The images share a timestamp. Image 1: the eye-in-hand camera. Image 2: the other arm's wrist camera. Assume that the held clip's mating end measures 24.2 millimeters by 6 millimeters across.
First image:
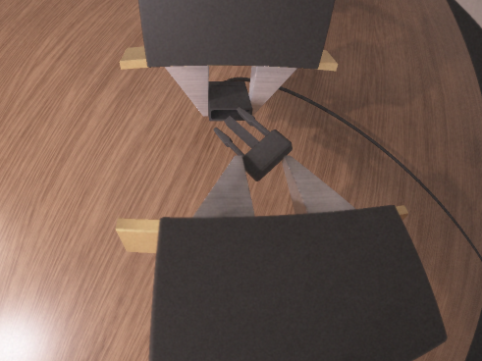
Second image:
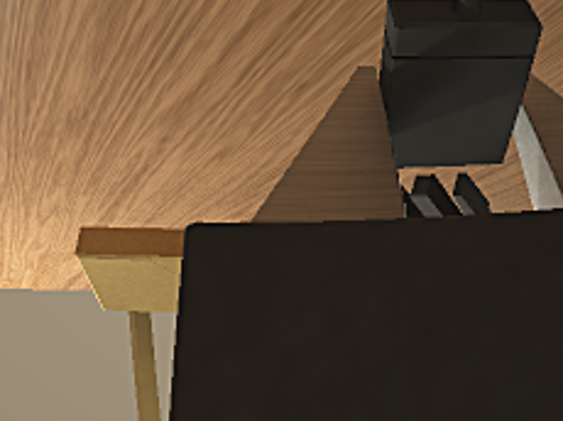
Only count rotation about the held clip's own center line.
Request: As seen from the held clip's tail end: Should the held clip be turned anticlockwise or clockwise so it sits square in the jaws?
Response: clockwise
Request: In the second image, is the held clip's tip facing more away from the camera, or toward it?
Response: toward
